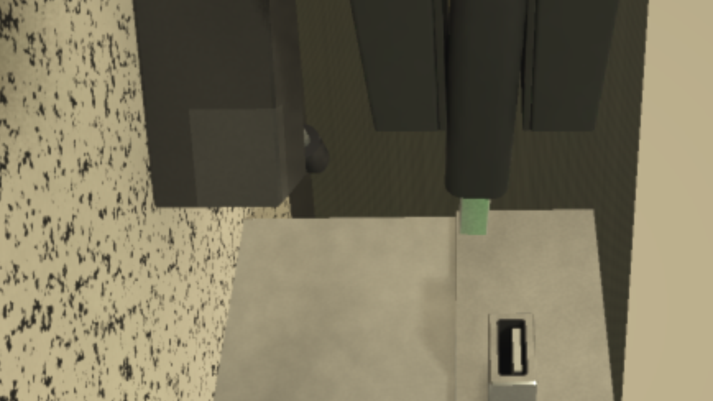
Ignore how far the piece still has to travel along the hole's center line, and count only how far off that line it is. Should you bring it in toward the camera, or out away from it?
In toward the camera

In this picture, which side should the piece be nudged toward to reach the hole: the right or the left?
It should be nudged toward the right.

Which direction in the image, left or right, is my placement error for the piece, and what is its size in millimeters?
Left, 7.0 mm

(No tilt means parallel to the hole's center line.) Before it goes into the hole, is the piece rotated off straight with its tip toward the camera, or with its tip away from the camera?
It's rotated with its tip away from the camera.

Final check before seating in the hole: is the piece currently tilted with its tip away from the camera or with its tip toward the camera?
It is tilted with its tip 2° away from the camera.

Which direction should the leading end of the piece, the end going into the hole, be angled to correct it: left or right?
right
